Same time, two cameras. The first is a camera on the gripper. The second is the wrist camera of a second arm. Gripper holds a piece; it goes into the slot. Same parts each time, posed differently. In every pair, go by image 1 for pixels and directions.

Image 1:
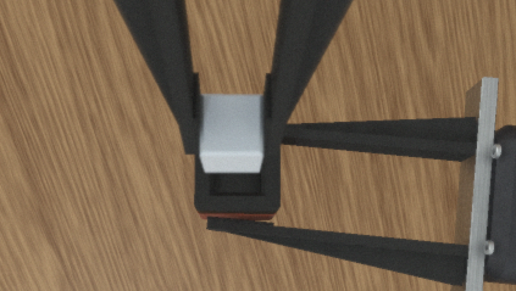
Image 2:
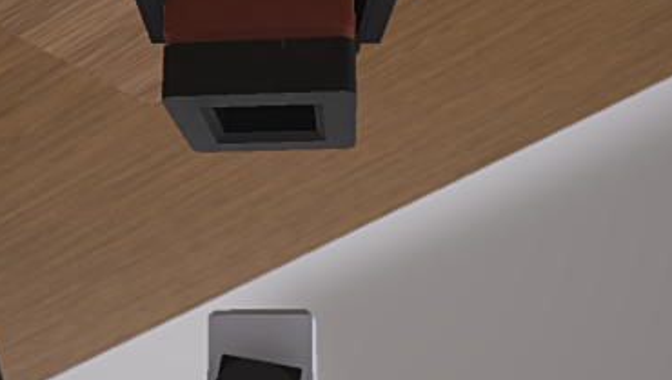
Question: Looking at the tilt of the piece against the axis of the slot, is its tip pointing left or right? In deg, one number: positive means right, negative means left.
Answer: 0
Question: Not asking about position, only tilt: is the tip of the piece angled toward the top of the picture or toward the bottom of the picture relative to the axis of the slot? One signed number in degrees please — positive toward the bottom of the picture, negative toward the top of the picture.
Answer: 0
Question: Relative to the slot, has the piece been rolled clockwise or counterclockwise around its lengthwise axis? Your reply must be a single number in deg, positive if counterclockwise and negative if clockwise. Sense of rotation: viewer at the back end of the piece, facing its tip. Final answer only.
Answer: 0
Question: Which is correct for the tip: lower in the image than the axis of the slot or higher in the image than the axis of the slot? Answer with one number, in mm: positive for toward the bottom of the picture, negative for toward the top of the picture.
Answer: -0.3
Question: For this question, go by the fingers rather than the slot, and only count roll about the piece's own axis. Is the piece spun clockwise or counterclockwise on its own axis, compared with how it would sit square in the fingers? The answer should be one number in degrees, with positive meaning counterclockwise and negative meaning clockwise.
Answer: 0
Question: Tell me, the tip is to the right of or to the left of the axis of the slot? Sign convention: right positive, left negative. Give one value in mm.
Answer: -1.7
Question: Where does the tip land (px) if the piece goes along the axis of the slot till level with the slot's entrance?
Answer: (232, 167)

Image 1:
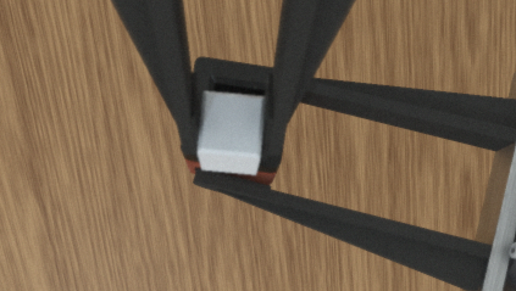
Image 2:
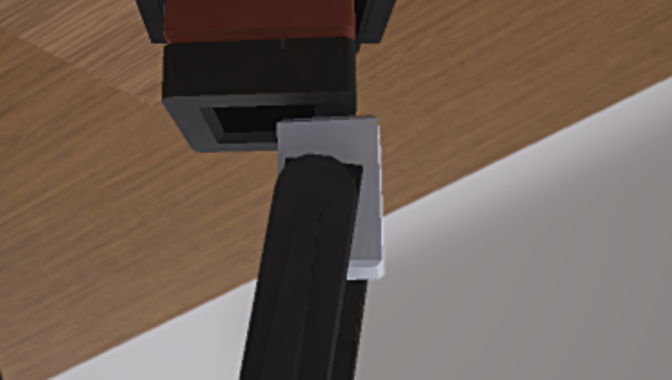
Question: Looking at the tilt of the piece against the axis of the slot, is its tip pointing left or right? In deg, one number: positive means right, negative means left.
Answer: 0
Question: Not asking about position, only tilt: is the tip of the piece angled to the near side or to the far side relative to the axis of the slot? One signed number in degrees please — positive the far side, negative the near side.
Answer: 0
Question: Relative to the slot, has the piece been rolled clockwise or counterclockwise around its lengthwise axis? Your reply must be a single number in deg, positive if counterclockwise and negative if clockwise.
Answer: 4
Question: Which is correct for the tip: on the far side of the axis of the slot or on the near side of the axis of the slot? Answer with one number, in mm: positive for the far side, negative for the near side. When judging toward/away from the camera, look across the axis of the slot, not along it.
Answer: -10.3
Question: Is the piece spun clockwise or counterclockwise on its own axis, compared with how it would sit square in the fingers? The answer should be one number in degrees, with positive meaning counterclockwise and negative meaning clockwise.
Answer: -5
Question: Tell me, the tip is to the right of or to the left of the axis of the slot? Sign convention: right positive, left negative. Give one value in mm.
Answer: -1.5
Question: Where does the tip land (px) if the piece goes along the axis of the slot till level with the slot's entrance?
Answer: (231, 147)
